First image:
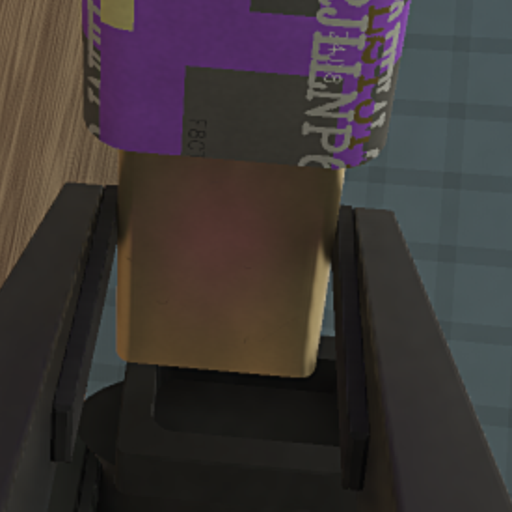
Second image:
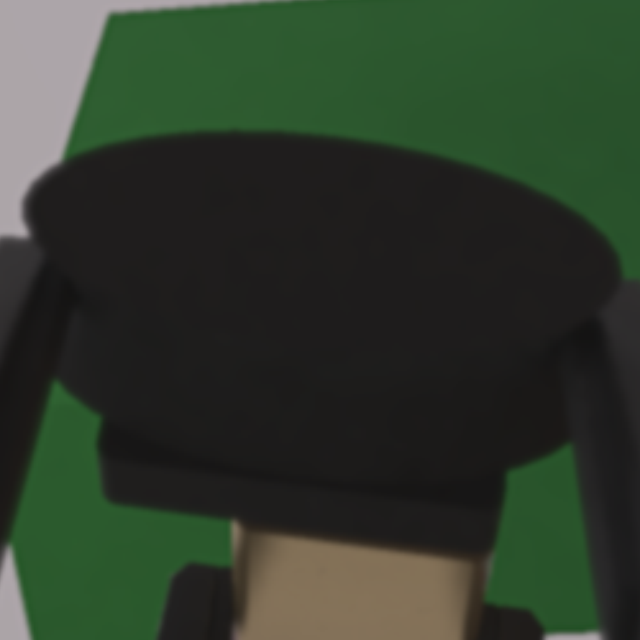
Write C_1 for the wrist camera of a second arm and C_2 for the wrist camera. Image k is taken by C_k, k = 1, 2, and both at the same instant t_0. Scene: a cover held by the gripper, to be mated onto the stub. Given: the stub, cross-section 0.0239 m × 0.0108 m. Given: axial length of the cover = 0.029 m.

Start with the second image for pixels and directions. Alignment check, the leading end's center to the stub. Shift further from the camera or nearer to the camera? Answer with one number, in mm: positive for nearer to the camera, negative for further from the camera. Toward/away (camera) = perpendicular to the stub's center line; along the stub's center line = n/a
0.3

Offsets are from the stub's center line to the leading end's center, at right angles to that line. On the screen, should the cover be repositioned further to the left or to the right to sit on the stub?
It should be repositioned further to the right.

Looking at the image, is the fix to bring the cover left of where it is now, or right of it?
The fix is to bring it right.

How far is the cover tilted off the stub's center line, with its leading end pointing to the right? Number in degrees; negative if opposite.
0

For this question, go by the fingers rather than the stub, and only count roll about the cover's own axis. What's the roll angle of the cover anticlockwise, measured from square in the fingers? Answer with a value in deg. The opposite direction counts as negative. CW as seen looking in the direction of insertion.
-4

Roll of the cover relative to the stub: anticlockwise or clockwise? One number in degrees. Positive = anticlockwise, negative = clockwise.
0
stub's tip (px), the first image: (217, 332)
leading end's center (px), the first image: (256, 394)
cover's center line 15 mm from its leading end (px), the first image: (248, 462)
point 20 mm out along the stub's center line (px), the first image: (209, 429)
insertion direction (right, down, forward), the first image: [0.04, -0.77, -0.63]
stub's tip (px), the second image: (367, 491)
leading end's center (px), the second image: (310, 421)
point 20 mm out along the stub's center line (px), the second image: (377, 383)
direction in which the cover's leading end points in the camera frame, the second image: [0.00, 0.66, 0.75]
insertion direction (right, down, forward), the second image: [0.00, 0.66, 0.75]
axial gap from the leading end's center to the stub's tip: 11.8 mm
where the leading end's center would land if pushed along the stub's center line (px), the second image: (307, 483)
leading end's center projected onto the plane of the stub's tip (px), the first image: (262, 336)
